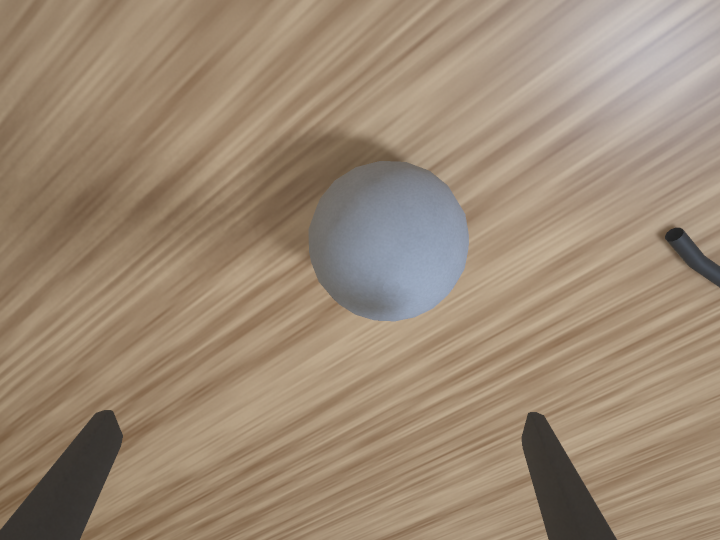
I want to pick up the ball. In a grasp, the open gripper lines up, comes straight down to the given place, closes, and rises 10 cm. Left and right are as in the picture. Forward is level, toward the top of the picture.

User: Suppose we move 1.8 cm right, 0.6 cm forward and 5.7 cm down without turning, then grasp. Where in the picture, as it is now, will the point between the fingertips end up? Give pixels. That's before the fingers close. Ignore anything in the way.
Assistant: [389, 270]

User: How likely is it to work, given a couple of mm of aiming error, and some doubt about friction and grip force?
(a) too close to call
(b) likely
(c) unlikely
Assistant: a

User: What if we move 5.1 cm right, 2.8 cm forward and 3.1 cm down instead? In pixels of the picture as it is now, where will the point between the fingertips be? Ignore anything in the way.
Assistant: [526, 253]

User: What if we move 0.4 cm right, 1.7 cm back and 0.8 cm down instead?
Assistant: [341, 444]

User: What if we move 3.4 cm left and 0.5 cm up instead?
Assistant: [167, 442]

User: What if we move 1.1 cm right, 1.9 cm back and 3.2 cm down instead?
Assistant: [366, 381]

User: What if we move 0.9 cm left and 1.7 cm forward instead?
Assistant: [273, 370]

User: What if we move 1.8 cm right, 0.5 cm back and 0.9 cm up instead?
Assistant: [399, 474]
